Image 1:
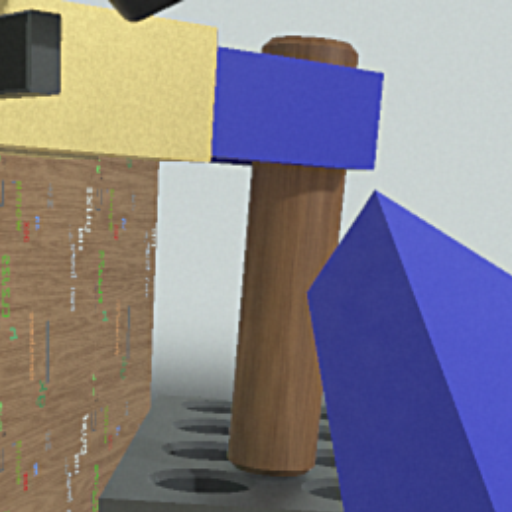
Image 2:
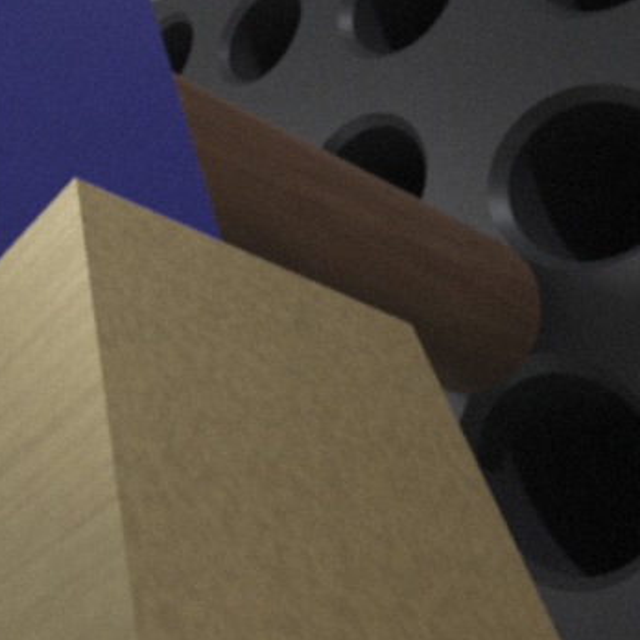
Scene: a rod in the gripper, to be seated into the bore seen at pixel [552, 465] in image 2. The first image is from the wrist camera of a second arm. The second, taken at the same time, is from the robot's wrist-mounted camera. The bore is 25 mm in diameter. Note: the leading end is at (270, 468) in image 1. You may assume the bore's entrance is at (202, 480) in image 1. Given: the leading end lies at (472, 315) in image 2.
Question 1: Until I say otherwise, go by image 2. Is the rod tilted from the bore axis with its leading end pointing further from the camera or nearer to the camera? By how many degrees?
Nearer, 1°
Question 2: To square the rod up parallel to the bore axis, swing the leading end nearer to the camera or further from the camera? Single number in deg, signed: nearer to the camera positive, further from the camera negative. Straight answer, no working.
-1
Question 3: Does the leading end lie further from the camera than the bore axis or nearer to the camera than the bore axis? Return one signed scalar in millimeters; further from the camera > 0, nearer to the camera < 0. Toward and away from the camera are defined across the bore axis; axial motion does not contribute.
16.3
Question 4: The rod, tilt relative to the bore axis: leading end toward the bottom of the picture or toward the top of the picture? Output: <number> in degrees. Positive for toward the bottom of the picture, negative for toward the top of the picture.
1
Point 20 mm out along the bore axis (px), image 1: (206, 404)
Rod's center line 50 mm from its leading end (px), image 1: (288, 280)
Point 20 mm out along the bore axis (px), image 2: (444, 423)
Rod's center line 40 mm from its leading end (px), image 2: (270, 219)
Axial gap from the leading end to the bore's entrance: 1.6 mm
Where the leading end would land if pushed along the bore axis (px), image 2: (479, 319)
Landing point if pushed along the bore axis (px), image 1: (270, 474)
